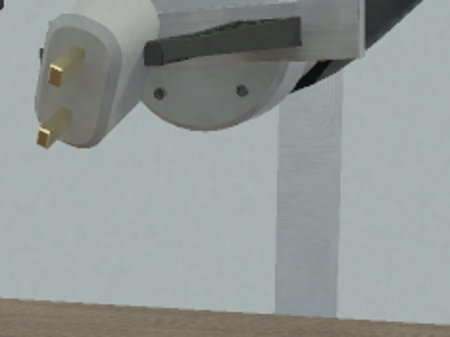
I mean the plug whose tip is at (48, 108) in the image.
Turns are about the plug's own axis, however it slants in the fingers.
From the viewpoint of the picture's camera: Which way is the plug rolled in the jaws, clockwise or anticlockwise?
Clockwise
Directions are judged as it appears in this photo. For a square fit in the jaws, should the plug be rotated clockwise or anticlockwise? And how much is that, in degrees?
27° anticlockwise
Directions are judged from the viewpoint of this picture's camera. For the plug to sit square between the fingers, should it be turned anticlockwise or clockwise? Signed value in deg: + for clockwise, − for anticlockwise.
-27
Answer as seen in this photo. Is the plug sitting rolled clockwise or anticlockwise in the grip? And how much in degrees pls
27° clockwise
